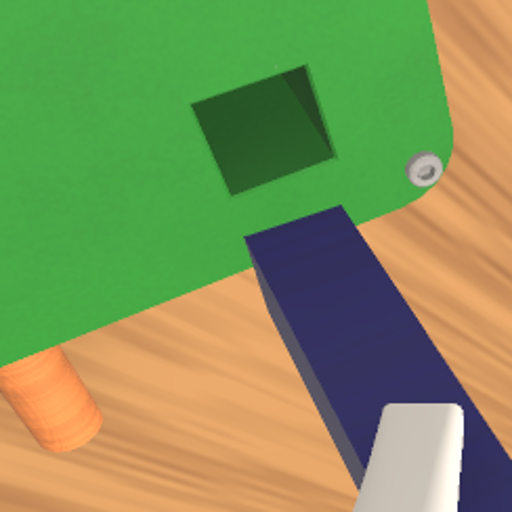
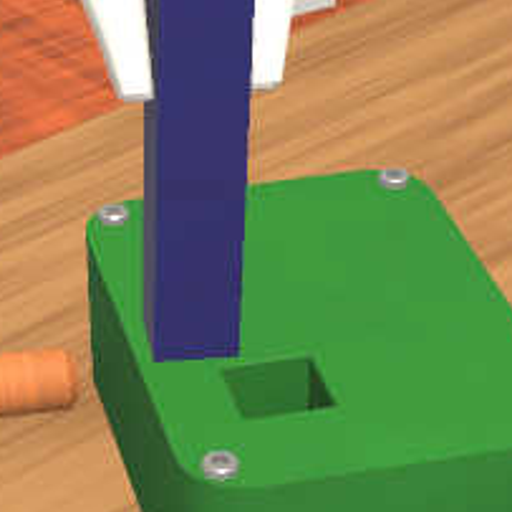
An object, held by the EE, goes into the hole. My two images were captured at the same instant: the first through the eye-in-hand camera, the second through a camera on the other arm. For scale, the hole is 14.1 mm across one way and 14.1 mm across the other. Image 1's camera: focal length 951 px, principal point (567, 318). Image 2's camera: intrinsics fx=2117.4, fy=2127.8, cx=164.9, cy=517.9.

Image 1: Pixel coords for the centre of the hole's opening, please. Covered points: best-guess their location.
(267, 134)
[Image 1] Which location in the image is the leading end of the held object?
(303, 257)
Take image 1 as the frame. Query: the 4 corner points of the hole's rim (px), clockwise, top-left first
(191, 106), (305, 67), (335, 159), (232, 197)
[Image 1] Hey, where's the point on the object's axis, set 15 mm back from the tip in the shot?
(343, 327)
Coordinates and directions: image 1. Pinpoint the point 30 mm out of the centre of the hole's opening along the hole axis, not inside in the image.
(349, 277)
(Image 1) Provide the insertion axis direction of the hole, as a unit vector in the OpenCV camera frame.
[-0.48, -0.62, 0.62]
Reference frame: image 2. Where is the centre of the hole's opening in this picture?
(277, 385)
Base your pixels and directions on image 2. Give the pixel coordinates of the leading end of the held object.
(189, 337)
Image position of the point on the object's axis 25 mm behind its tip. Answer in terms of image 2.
(193, 185)
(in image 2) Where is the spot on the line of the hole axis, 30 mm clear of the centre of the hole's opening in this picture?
(280, 207)
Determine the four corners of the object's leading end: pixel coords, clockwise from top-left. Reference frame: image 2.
(141, 316), (224, 311), (238, 358), (153, 363)
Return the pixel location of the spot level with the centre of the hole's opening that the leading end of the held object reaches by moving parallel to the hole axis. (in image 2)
(190, 389)
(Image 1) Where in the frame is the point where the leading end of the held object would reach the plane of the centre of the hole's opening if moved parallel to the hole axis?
(281, 217)
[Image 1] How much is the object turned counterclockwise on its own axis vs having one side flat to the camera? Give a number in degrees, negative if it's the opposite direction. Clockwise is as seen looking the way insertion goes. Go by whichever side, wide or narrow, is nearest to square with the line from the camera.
-11
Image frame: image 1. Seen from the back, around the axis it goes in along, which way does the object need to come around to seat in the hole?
Counterclockwise
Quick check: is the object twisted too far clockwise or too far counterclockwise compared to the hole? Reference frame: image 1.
clockwise
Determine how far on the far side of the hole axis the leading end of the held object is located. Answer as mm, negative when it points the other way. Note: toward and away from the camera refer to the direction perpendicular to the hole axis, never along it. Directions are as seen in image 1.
12.5
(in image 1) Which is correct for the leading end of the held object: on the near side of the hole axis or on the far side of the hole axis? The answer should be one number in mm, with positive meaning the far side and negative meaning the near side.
12.5
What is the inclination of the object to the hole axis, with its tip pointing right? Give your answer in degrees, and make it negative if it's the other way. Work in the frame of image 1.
-1
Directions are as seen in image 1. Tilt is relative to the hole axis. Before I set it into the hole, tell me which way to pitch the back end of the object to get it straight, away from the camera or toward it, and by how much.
Away from the camera by 2°
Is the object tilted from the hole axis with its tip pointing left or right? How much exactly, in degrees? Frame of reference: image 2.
left, 2°
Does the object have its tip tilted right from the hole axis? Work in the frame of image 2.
no
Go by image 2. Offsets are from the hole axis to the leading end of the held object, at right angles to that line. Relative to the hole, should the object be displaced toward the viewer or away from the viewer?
Away from the viewer
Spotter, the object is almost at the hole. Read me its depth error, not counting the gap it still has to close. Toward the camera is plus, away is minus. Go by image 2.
+1.1 mm
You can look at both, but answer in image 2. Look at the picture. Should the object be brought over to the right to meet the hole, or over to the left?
right
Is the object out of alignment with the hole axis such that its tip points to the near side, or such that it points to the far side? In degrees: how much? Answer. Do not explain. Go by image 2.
far side, 1°
